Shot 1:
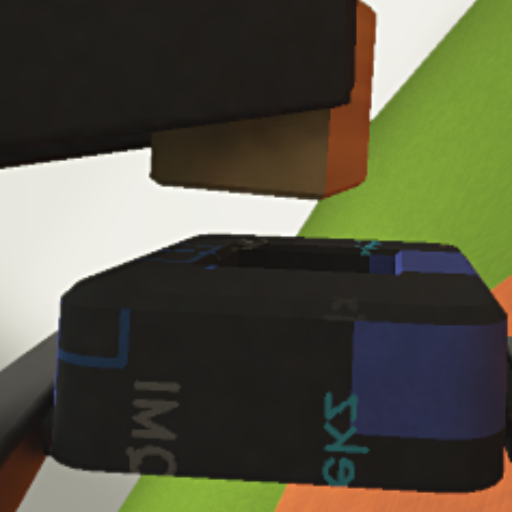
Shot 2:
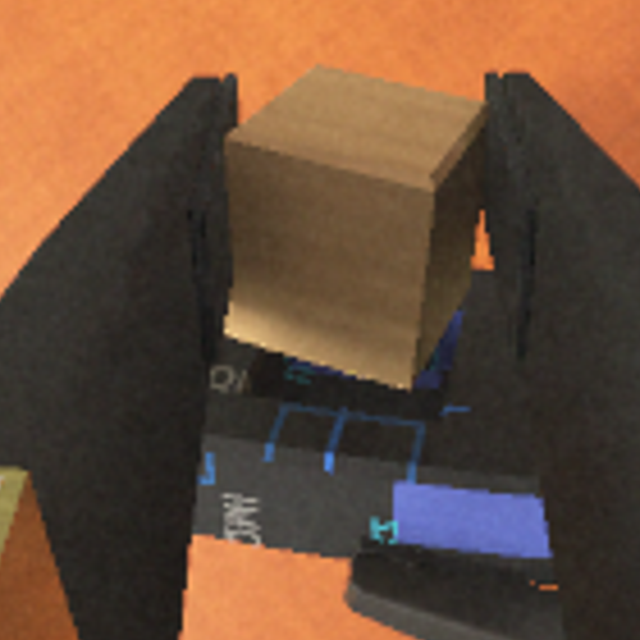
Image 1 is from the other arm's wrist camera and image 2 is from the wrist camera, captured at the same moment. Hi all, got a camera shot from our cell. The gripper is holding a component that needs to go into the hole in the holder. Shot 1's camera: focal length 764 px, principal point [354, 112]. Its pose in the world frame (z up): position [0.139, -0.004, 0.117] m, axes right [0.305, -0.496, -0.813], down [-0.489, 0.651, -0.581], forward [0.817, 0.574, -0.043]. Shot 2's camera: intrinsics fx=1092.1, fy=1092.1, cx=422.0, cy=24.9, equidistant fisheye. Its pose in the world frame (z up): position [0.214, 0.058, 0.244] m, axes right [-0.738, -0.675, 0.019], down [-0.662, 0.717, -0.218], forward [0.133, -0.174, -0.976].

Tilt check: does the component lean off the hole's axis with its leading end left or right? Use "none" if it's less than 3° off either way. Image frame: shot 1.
none
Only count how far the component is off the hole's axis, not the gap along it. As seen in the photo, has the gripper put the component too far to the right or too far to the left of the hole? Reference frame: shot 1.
It has put it too far to the left.
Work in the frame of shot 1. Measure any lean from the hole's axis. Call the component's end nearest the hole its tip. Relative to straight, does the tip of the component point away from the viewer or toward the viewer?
away
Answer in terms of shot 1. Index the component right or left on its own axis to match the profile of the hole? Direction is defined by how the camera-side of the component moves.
Right
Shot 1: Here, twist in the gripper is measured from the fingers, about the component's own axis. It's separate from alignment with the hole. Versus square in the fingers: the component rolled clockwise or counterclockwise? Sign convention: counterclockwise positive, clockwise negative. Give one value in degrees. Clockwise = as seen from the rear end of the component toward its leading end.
-21
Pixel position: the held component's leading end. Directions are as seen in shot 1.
[266, 186]
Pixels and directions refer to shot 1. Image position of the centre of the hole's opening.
[307, 256]
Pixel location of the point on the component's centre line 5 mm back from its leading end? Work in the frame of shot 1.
[268, 148]
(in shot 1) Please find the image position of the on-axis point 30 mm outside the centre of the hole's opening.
[317, 28]
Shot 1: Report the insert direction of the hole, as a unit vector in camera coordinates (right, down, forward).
[-0.04, 1.00, -0.06]
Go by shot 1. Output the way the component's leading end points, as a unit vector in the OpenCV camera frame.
[-0.07, 1.00, 0.01]
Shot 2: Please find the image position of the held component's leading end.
[349, 316]
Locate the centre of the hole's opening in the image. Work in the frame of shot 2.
[361, 346]
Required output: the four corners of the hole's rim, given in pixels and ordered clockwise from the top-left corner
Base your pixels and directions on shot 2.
[293, 285], [463, 305], [440, 417], [246, 390]
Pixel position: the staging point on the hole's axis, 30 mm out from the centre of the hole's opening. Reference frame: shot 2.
[363, 130]
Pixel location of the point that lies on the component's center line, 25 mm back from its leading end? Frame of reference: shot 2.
[367, 120]
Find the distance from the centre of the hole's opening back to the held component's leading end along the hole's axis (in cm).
0.89 cm
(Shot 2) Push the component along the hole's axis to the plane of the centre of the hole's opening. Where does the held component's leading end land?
[349, 375]
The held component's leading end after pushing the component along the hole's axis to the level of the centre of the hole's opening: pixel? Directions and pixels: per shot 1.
[263, 254]
